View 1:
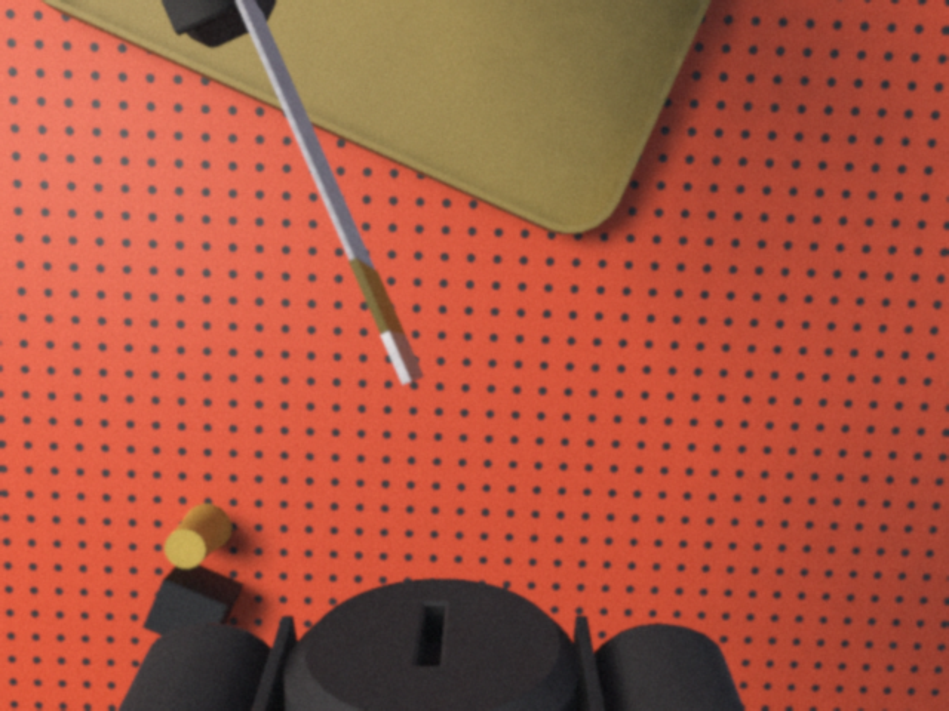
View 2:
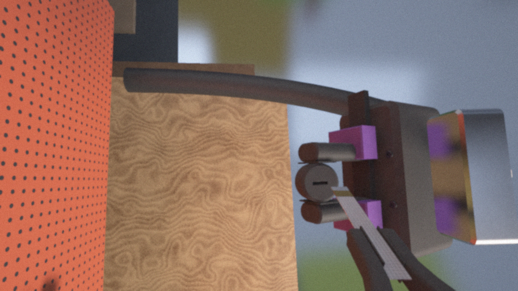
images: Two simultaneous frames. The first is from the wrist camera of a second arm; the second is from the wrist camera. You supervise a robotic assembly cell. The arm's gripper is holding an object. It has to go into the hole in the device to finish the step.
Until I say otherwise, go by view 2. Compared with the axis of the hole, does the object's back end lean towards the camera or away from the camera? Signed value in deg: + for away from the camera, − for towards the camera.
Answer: -4

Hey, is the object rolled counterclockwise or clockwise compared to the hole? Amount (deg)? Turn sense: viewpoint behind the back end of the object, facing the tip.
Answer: Clockwise, 1°

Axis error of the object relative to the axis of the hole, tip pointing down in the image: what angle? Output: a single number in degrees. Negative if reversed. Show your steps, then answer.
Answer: Tip at (338, 187)
50 mm back along its center line: (384, 257)
If it were straight, that would be at (407, 197)
The difference has a component of 64.3 px down in the image
At about 3.05 px/mm, that's 64.3 / 3.05 = 21.1 mm
Its back end leans asin(21.1 / 50) = 25° that way, so its tip points up in the image
=> -25

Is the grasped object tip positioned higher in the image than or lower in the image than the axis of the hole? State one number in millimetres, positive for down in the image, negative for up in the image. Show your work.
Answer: Tip at (338, 187), hole at (320, 183)
Gap along the axis ≈ 22.2 mm
Pushed straight in, it lands at (322, 184)
Its miss has a component of 1.4 px down in the image
Scale that way ≈ 1.62 px/mm
Offset = 1.4 / 1.62 = 0.9 mm
=> +0.9

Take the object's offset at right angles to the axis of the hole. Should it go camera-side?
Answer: Yes.

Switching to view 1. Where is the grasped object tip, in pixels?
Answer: (414, 380)

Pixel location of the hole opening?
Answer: (431, 631)

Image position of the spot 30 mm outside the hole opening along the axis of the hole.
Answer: (428, 282)

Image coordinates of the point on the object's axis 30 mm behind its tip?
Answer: (264, 40)

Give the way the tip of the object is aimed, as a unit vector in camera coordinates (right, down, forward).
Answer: [0.40, 0.91, -0.02]

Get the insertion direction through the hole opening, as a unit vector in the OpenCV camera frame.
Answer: [0.00, 0.99, 0.13]

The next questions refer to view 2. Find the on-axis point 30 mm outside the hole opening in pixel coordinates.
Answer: (343, 186)

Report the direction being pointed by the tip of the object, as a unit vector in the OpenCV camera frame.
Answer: [0.00, -0.32, 0.95]

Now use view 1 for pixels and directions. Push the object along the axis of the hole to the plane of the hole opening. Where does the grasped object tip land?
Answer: (417, 639)

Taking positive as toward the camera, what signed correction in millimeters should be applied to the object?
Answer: -1.3 mm
